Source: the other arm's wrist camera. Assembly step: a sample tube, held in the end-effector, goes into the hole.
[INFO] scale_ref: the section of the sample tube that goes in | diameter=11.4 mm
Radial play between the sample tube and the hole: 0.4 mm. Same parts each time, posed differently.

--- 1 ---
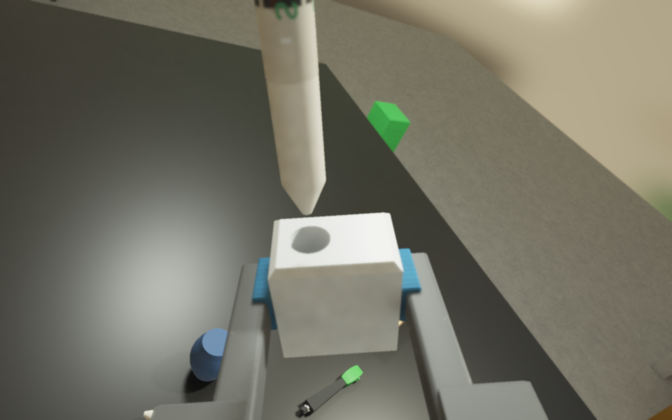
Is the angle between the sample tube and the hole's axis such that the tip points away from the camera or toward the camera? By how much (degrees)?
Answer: 0°
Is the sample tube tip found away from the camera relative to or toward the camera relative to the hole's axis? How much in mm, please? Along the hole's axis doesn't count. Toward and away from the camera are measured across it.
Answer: 0.0 mm
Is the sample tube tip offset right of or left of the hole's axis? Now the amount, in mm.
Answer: 0.0 mm
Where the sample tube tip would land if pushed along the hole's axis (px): x=309, y=239

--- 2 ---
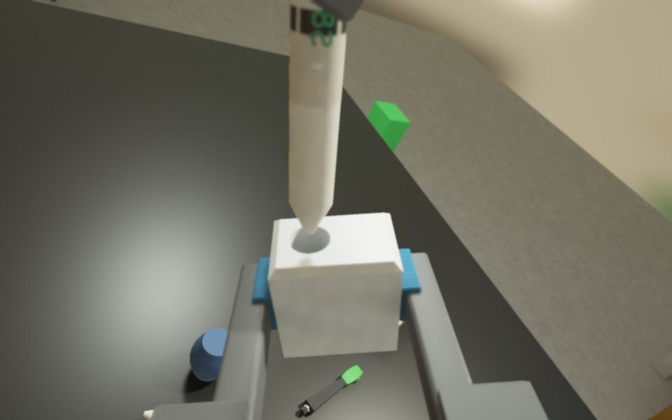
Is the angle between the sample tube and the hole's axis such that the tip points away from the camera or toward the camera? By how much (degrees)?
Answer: 2° toward
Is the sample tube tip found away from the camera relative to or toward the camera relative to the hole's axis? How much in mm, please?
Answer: 2.5 mm toward
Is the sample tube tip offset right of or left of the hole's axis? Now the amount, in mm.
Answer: 0.1 mm right
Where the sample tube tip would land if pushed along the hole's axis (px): x=311, y=245

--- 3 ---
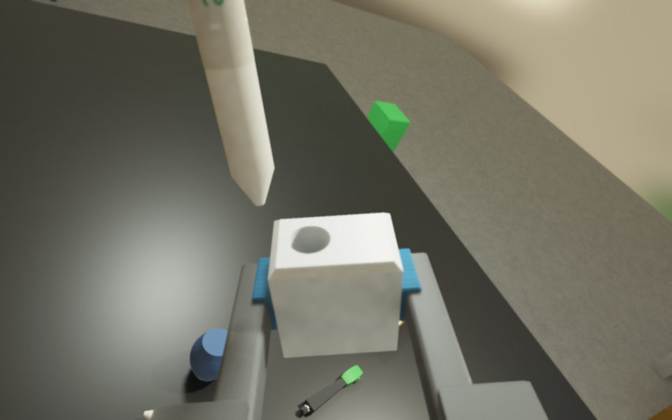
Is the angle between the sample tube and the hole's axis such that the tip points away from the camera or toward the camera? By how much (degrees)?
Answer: 5° toward
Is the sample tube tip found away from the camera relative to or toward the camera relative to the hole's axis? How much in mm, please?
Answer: 5.5 mm away
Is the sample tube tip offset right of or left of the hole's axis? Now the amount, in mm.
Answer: 12.4 mm left
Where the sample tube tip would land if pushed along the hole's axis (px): x=265, y=233

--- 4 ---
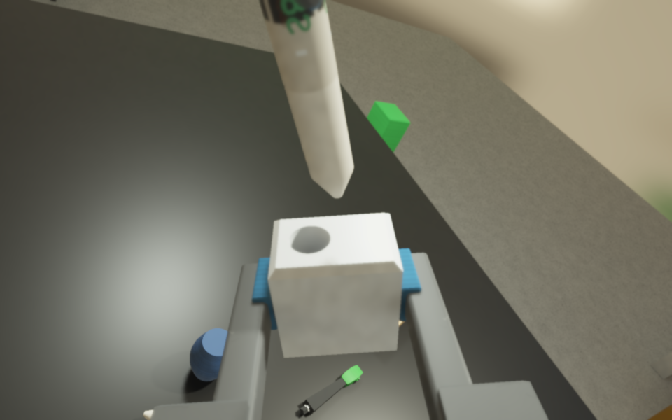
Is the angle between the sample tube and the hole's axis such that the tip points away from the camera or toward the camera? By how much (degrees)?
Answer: 13° away
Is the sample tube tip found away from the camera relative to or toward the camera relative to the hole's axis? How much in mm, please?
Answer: 3.8 mm away
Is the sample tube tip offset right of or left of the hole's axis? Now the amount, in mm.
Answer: 8.8 mm right
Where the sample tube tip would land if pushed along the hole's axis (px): x=339, y=228

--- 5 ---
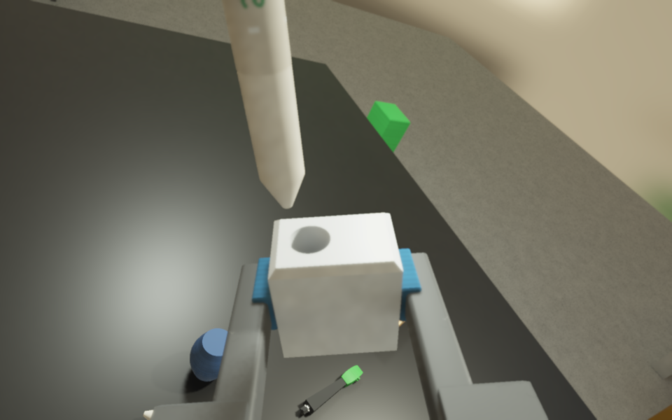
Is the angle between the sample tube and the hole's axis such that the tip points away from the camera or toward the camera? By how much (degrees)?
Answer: 2° away
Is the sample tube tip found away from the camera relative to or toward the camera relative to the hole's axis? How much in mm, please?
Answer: 0.2 mm toward
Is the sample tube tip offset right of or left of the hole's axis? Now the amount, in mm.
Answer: 5.0 mm left
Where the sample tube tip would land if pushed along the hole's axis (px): x=292, y=242

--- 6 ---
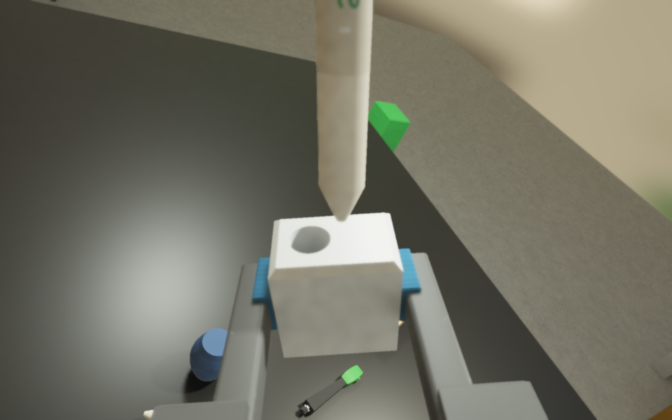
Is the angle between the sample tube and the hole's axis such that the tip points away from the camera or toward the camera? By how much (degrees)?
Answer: 7° toward
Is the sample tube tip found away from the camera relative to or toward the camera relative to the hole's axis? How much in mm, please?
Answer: 5.6 mm toward
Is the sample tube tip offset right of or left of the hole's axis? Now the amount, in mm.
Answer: 9.0 mm right
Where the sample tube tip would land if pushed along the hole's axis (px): x=342, y=250

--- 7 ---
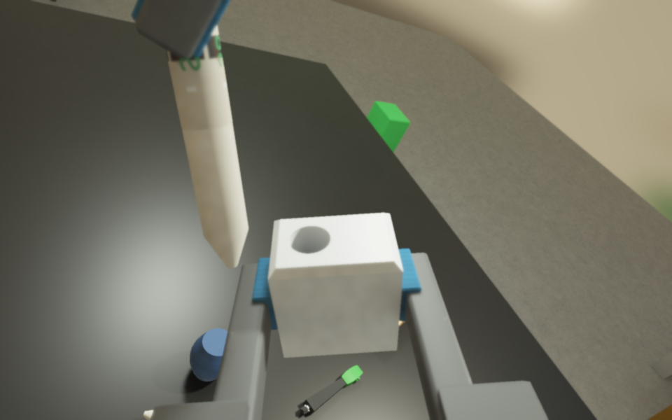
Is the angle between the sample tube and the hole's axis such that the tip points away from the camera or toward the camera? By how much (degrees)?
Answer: 15° toward
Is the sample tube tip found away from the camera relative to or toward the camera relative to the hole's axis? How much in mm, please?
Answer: 4.9 mm toward
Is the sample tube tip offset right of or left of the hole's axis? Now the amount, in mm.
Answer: 22.2 mm left
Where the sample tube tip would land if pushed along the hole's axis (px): x=232, y=266

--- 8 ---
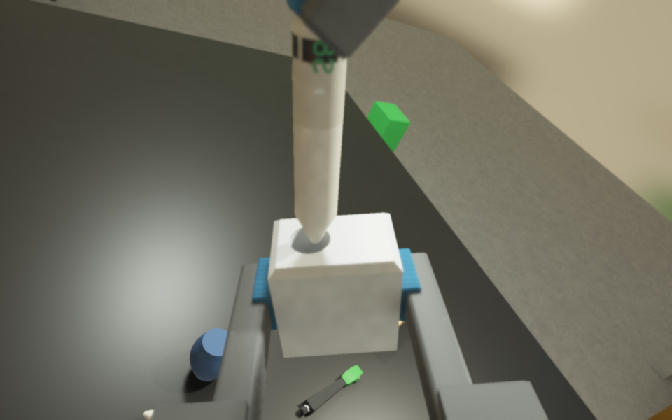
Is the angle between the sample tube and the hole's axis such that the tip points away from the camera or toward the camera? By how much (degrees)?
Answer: 1° away
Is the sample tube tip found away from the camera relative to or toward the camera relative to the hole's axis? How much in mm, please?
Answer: 0.8 mm toward
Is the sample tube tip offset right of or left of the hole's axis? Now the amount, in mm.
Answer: 1.5 mm right
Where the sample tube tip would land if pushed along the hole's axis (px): x=315, y=240
